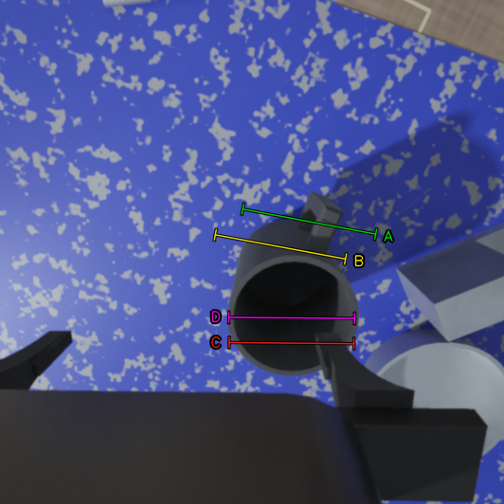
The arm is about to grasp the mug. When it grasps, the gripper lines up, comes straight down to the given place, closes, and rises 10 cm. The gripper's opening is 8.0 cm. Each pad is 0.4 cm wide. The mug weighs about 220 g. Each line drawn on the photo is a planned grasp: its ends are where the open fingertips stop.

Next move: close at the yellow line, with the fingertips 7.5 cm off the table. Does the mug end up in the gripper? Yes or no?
Yes
